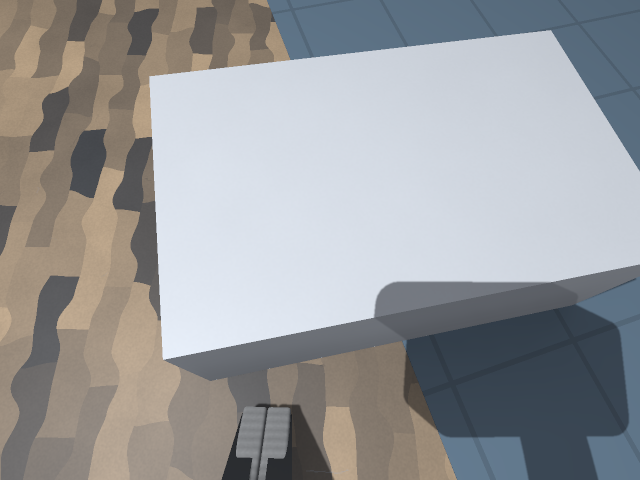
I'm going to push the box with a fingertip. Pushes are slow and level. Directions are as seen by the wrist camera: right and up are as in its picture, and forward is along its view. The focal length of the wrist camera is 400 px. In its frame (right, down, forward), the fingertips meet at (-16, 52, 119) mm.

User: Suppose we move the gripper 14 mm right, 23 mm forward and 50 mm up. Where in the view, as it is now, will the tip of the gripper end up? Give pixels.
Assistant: (314, 245)

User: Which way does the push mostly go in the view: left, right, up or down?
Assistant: up

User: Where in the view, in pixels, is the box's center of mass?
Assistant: (383, 203)

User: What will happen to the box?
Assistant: It slides, and turns clockwise by about 20° (seen from above).
